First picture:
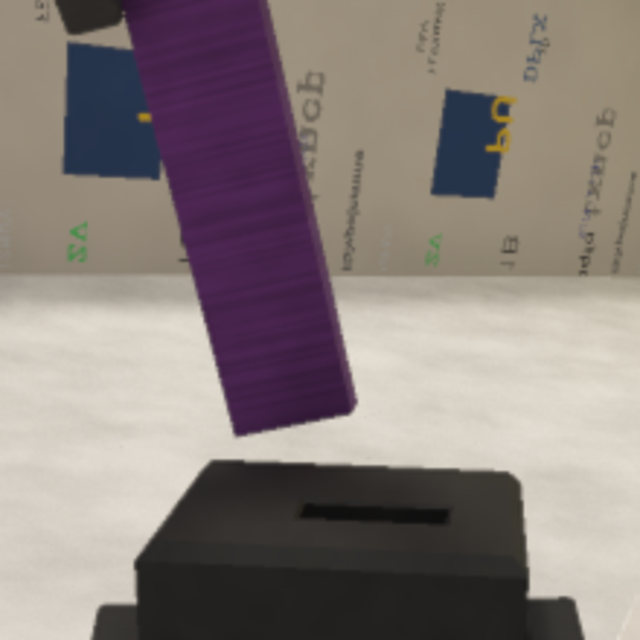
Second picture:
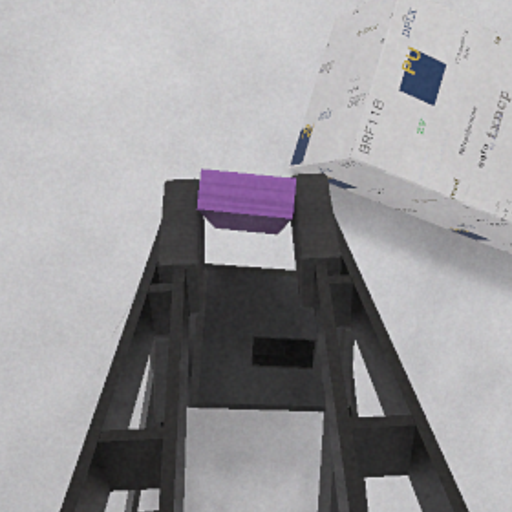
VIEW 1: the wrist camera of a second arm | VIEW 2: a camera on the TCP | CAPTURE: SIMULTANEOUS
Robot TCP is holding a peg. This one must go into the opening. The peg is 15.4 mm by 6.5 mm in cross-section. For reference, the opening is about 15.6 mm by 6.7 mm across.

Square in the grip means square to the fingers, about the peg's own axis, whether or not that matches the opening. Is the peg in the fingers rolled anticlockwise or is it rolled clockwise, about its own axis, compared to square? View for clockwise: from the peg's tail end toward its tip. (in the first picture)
Clockwise
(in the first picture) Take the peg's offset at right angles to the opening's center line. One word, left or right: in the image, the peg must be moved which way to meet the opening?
right
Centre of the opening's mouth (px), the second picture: [284, 352]
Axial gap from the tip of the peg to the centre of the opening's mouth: 2.0 mm
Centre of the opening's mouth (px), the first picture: [374, 511]
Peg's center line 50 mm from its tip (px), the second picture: [247, 203]
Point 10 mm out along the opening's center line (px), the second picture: [296, 357]
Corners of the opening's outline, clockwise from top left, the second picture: [255, 337], [315, 341], [313, 367], [252, 365]
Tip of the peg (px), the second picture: [247, 218]
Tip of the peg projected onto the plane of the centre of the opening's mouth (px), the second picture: [245, 218]
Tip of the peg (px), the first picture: [296, 420]
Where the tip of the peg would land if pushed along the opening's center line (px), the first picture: [296, 435]
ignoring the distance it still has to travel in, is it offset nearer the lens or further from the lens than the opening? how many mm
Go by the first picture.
further from the lens, 33.4 mm
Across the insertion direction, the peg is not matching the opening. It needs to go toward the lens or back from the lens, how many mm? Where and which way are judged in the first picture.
Toward the lens, 33.4 mm.
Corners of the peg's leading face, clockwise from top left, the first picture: [244, 426], [358, 403], [352, 414], [234, 438]
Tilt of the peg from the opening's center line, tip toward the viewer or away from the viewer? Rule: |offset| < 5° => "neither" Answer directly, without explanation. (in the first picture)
neither
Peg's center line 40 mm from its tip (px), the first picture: [215, 85]
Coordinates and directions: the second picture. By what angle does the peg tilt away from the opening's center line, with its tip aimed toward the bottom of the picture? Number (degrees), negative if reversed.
1
